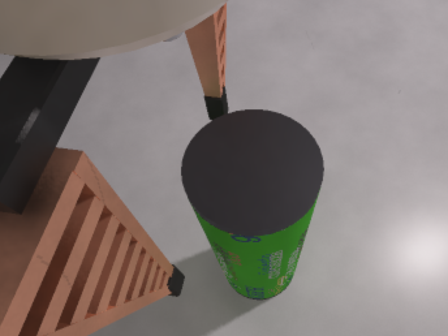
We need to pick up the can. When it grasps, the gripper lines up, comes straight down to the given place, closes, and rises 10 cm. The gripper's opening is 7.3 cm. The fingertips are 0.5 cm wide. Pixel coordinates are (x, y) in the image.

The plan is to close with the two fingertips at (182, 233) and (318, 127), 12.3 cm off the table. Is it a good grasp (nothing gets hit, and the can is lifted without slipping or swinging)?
Yes.
